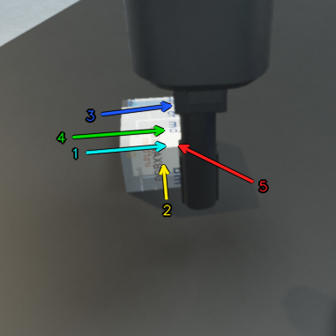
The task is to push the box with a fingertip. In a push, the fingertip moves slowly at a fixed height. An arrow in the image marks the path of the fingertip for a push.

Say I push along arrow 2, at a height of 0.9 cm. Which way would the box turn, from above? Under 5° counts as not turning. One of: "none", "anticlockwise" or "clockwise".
none
